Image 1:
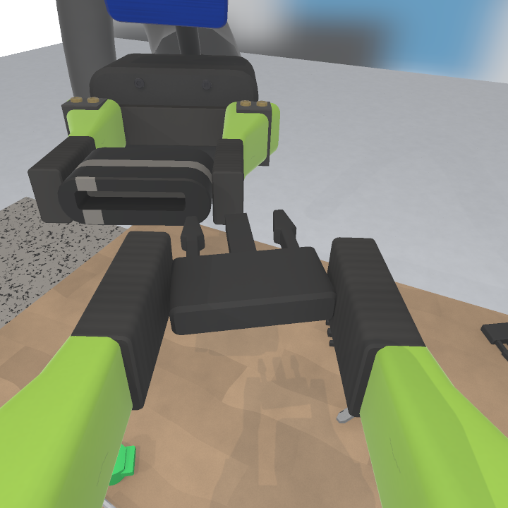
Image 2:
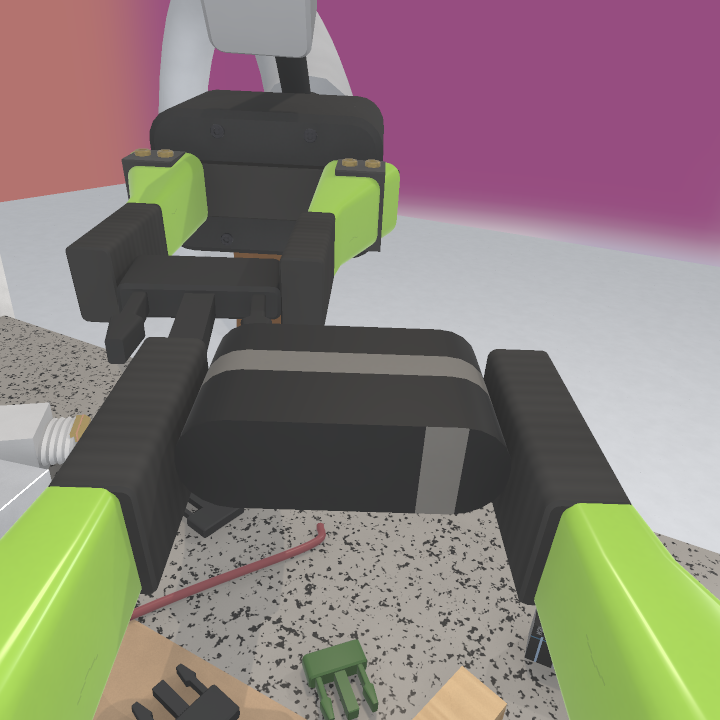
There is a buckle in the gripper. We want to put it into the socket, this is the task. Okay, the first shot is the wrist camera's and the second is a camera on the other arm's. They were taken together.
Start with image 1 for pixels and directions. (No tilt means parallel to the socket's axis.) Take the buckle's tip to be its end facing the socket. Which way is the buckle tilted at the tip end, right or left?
Left

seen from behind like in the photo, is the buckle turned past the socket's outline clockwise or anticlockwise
anticlockwise

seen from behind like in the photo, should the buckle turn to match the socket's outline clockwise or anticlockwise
clockwise

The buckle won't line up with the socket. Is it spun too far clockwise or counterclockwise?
It's spun 2.1° too far counterclockwise.

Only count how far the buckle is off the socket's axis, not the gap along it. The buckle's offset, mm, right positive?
34 mm

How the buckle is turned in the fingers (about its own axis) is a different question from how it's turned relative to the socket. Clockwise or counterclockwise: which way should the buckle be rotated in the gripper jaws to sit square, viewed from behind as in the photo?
Clockwise
